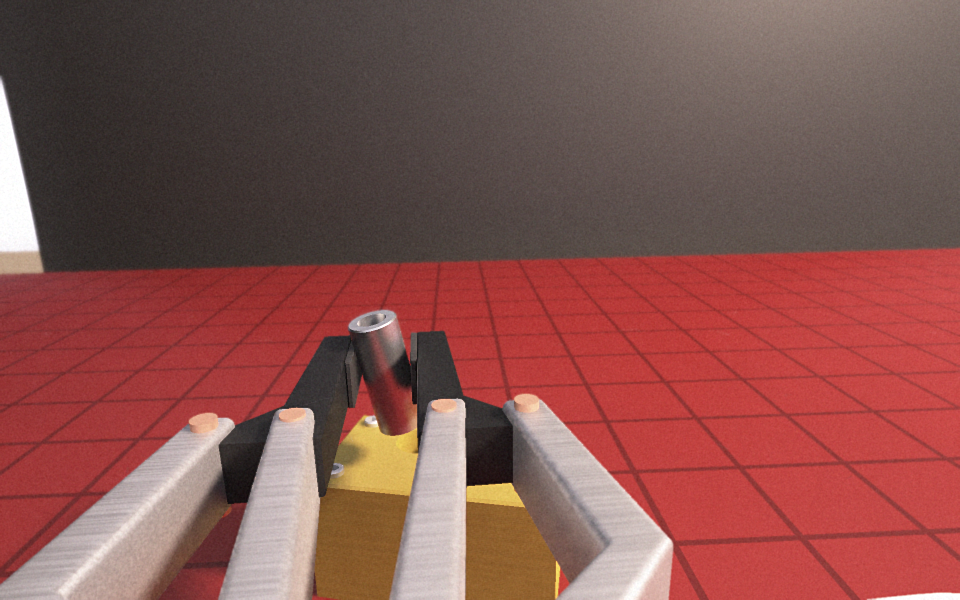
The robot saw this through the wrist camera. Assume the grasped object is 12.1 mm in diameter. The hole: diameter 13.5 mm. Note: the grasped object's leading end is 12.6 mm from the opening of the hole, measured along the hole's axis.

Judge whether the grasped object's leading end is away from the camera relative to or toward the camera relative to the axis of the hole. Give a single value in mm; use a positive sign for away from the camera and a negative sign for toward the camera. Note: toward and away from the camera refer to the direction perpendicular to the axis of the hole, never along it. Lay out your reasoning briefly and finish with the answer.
Lower end at [401, 421], hole at [419, 441]
Gap along the axis ≈ 12.6 mm
Pushed straight in, it lands at [404, 464]
Its miss has a component of 21.6 px toward the camera
Scale that way ≈ 1.83 px/mm
Offset = 21.6 / 1.83 = 11.8 mm
Answer: -11.8
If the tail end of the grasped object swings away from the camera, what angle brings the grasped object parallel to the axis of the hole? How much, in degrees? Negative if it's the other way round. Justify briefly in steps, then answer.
If it were straight, the grasped object would be seen about 63° from end-on
It's seen about 59° from end-on
Its tail end leans 63 - 59 = 4° toward the camera, so its lower end points away from the camera
Answer: 4
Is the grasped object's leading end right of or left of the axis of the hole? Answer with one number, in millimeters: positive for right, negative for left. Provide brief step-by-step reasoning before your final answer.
Lower end at [401, 421], hole at [419, 441]
Gap along the axis ≈ 12.6 mm
Pushed straight in, it lands at [404, 464]
Its miss has a component of 16.8 px left
Scale that way ≈ 3.62 px/mm
Offset = 16.8 / 3.62 = 4.6 mm
Answer: -4.6
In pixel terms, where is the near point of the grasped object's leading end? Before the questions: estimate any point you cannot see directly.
[402, 434]
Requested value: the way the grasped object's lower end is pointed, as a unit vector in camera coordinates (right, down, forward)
[0.20, 0.91, 0.37]
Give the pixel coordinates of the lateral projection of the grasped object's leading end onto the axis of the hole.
[417, 401]
